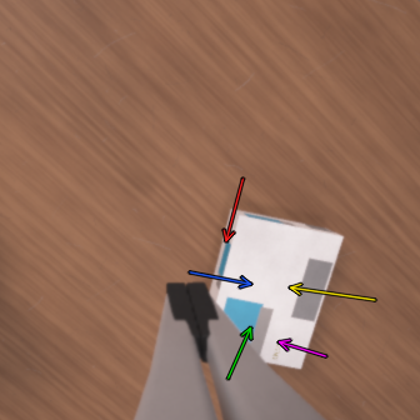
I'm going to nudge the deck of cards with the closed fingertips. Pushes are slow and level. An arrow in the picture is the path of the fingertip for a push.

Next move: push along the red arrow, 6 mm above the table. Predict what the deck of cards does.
It slides, and turns counterclockwise by about 15° (seen from above).
